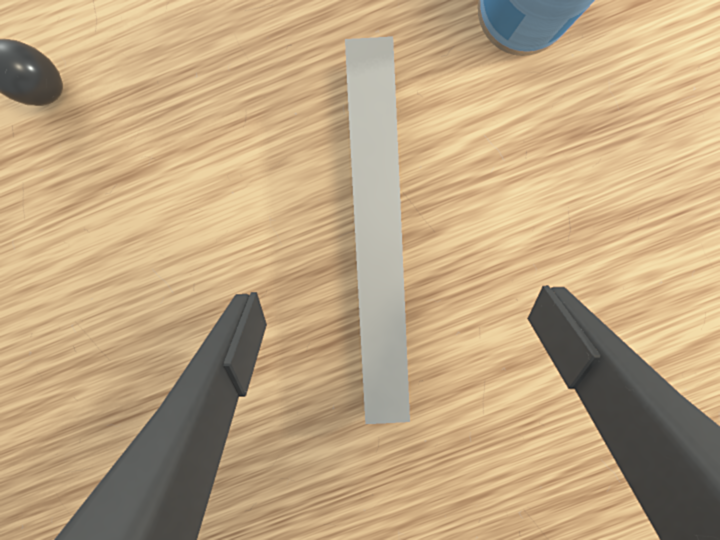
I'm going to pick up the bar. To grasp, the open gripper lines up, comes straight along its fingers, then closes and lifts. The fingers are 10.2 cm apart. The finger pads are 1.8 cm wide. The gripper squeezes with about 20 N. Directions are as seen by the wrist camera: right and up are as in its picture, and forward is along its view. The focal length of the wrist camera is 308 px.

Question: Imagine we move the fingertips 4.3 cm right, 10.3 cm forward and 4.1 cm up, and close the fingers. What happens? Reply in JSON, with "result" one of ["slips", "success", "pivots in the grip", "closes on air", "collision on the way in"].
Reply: {"result": "collision on the way in"}
